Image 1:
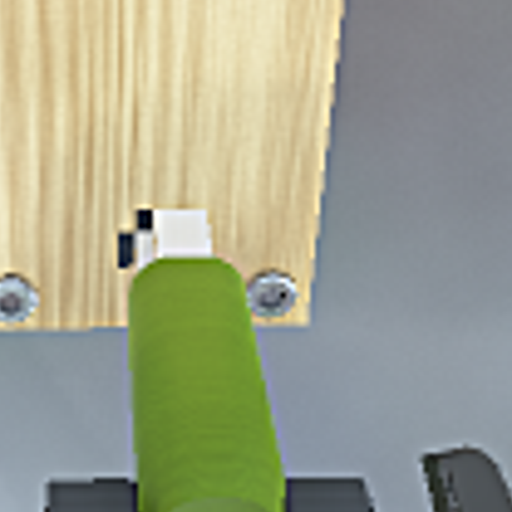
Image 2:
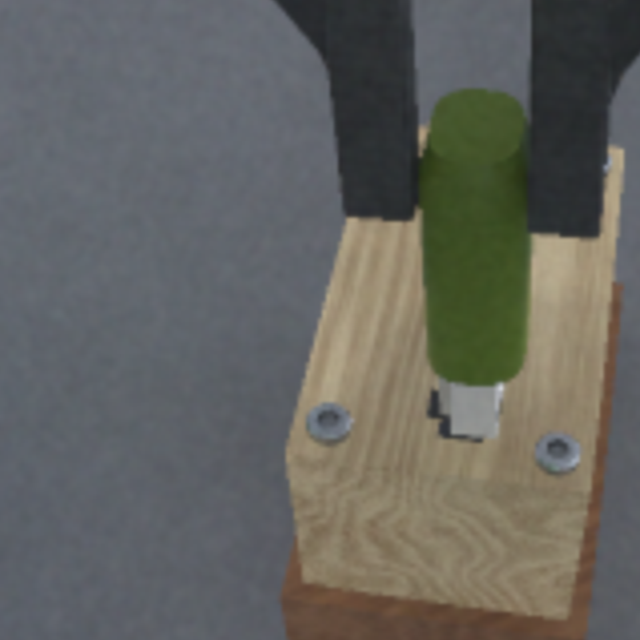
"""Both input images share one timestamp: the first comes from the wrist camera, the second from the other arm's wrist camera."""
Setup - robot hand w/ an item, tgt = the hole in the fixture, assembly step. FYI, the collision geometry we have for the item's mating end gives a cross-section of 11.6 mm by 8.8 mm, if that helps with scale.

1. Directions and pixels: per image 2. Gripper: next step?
Shift the item 0.002 m left. Then guide it straight in.
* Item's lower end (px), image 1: (177, 248)
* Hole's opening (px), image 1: (162, 249)
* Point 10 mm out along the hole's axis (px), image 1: (169, 291)
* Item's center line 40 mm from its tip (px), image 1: (203, 444)
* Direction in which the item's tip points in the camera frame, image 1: [-0.04, -0.50, 0.87]
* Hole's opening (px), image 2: (465, 407)
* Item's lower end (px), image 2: (479, 406)
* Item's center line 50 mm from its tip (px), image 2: (477, 161)
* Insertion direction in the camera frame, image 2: [0.05, 0.64, 0.77]
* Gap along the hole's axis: 0.000 m
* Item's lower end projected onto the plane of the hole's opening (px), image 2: (478, 407)
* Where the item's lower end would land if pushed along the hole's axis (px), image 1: (177, 246)
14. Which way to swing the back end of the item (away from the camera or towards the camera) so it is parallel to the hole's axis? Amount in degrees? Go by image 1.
Away, 1°
